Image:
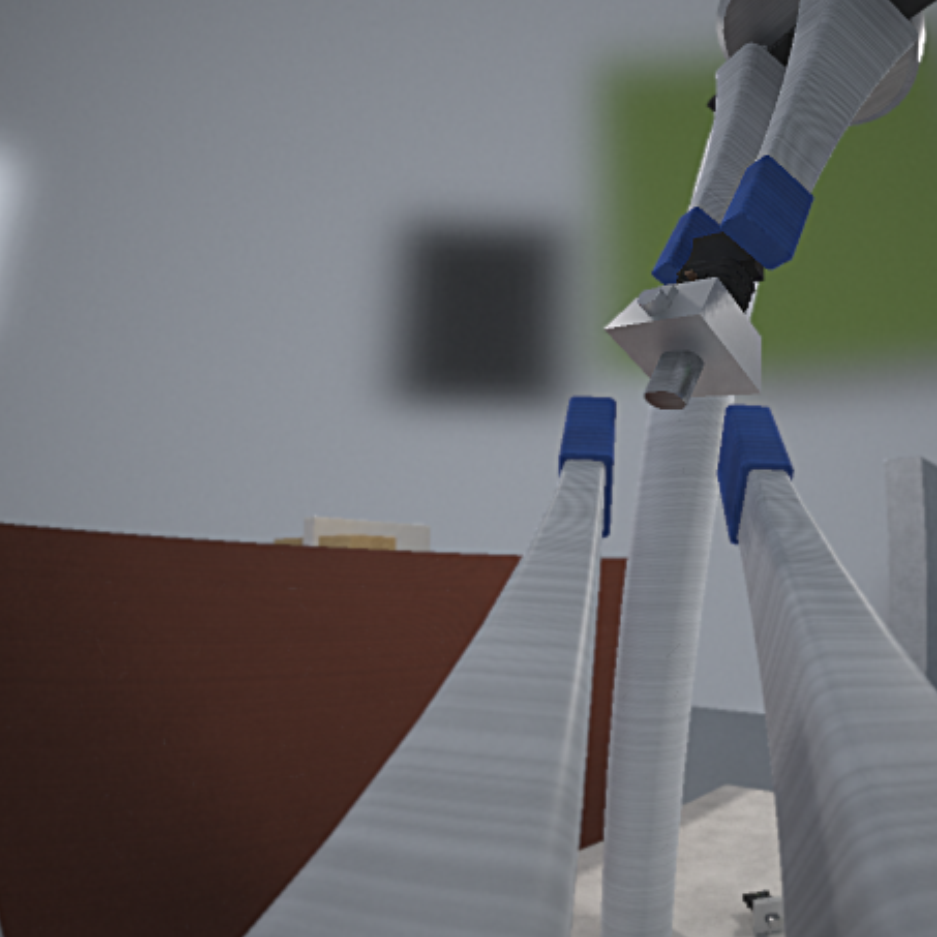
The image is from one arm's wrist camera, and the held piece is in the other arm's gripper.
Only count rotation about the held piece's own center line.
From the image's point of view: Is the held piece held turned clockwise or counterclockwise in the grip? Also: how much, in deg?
clockwise, 18 degrees
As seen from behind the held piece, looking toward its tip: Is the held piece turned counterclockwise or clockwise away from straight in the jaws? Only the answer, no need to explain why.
counterclockwise
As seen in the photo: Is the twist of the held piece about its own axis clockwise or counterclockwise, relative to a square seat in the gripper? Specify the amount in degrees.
clockwise, 18 degrees
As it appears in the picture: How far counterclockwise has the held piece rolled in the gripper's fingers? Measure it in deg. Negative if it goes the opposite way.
-18
